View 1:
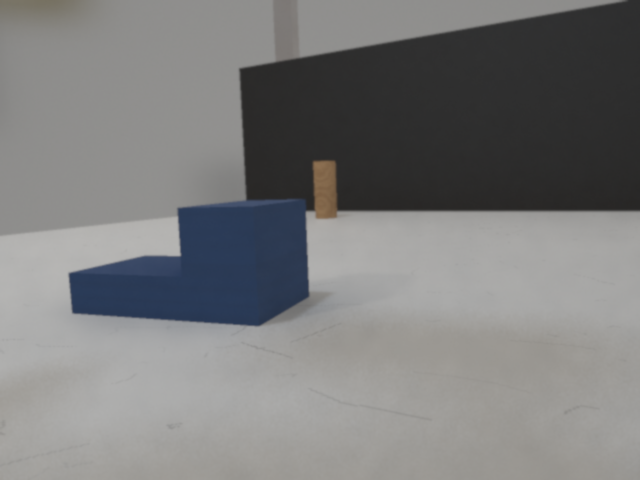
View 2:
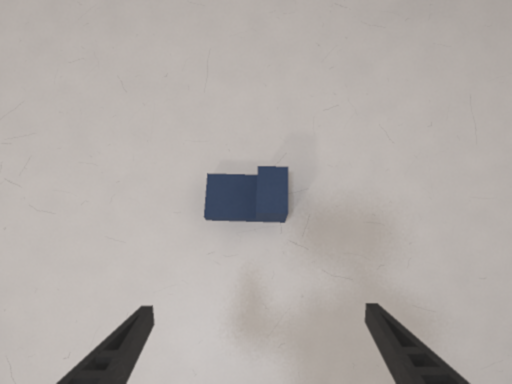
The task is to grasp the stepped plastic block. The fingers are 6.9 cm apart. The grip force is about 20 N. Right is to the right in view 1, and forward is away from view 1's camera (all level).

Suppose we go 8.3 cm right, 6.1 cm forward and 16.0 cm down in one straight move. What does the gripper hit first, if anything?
The stepped plastic block
